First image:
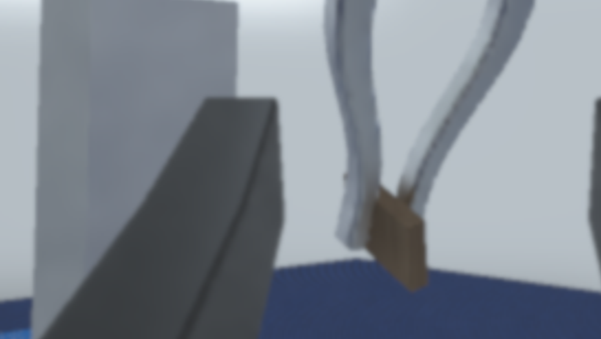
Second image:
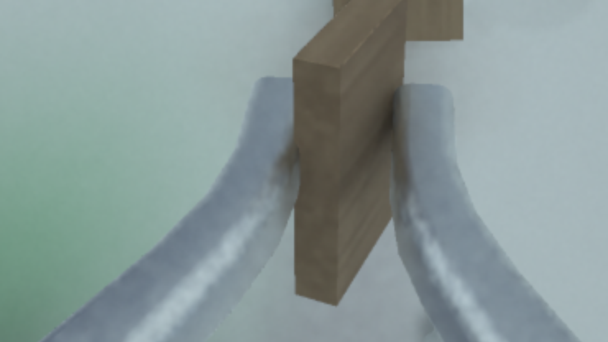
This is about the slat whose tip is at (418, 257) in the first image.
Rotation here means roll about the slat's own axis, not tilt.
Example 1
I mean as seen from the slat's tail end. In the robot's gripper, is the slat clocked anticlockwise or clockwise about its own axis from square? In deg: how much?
19° clockwise
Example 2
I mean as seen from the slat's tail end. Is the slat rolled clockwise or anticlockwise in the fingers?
Clockwise
